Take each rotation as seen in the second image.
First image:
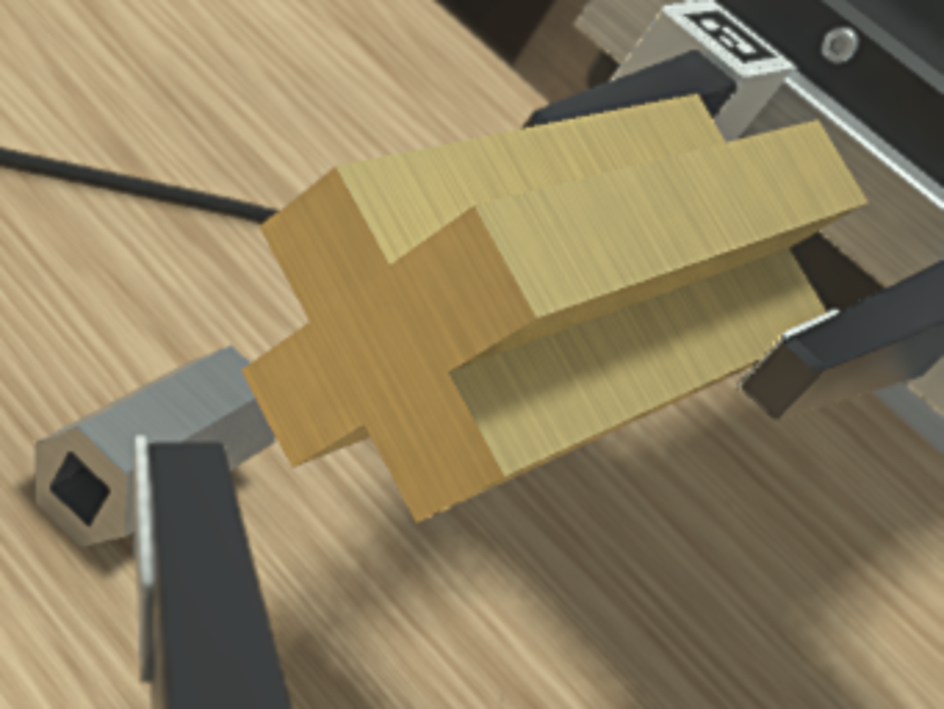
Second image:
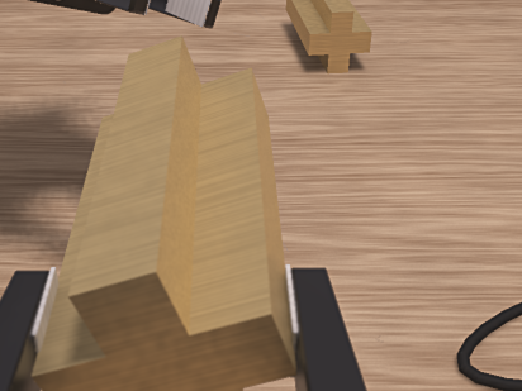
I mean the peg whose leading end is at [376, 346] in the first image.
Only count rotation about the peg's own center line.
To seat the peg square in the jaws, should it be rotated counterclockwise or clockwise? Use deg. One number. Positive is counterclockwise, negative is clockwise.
-19

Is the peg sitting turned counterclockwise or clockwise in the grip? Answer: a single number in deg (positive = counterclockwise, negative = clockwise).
19
